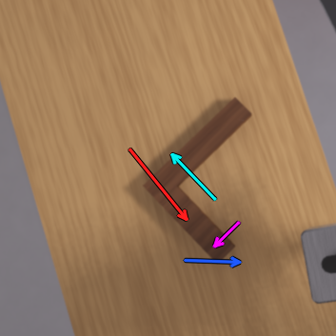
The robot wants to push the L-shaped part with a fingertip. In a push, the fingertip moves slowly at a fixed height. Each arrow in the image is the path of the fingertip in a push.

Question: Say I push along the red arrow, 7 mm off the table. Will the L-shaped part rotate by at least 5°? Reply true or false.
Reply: true
